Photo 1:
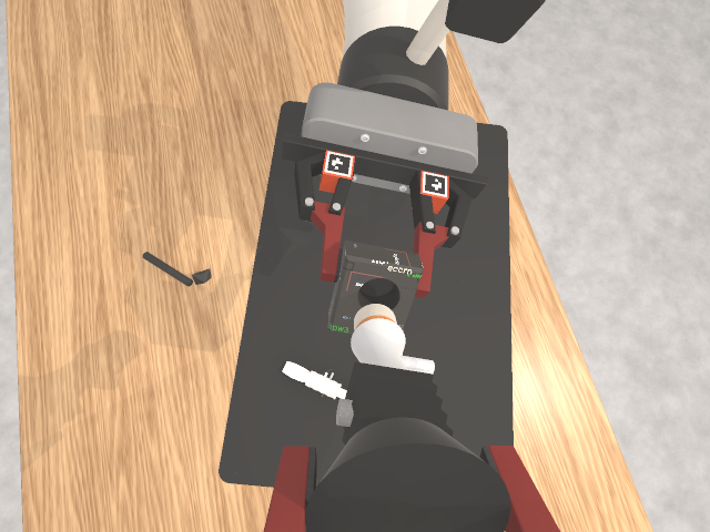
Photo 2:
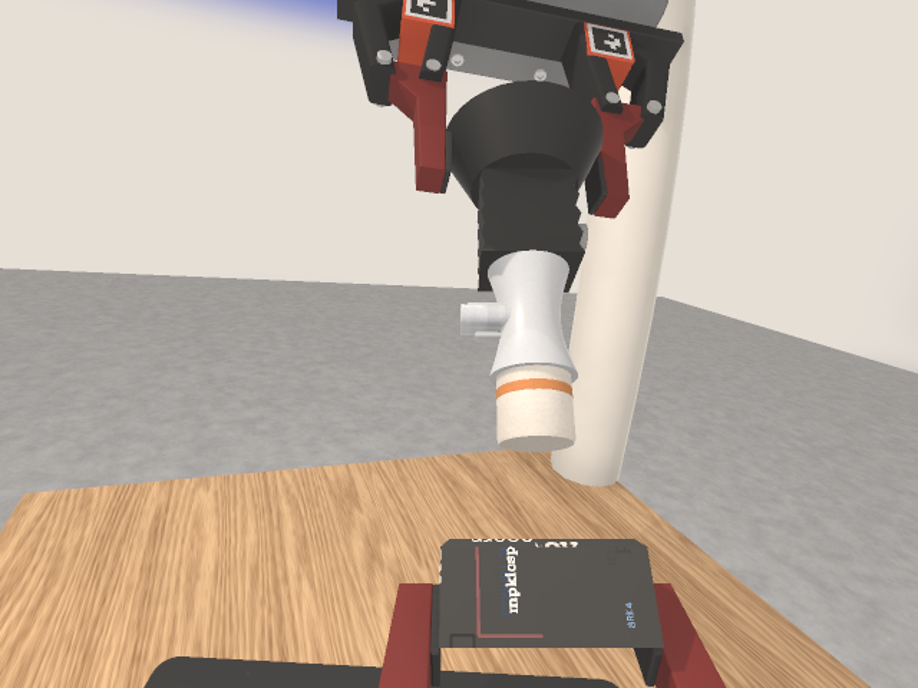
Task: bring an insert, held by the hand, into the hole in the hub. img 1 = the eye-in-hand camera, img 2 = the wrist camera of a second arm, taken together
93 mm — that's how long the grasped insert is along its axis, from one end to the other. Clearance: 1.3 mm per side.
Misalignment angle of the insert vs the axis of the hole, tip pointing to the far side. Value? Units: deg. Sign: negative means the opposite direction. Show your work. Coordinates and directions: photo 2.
Tip at [536, 444]
50 mm back along its center line: [527, 267]
If it were straight, that would be at [523, 277]
The difference has a component of 10.1 px to the near side
At about 2.11 px/mm, that's 10.1 / 2.11 = 4.8 mm
Its tail end leans asin(4.8 / 50) = 6° that way, so its tip points to the far side
So: 6
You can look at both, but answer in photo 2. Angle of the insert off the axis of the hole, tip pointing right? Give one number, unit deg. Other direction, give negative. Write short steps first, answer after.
Tip at [536, 444]
50 mm back along its center line: [527, 267]
If it were straight, that would be at [523, 277]
The difference has a component of 4.7 px right
At about 3.55 px/mm, that's 4.7 / 3.55 = 1.3 mm
Its tail end leans asin(1.3 / 50) = 1° that way, so its tip points left
So: -1
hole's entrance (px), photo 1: [378, 296]
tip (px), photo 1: [374, 321]
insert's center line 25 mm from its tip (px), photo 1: [380, 353]
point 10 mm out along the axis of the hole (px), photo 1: [380, 307]
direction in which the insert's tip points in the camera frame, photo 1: [-0.03, -0.39, 0.92]
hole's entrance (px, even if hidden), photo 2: [523, 551]
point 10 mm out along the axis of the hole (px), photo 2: [521, 505]
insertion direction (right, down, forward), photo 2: [0.00, 0.88, -0.48]
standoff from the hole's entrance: 24.3 mm
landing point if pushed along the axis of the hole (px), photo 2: [544, 550]
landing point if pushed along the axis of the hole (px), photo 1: [371, 292]
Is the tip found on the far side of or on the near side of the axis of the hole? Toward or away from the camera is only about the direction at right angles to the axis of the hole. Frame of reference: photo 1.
near side
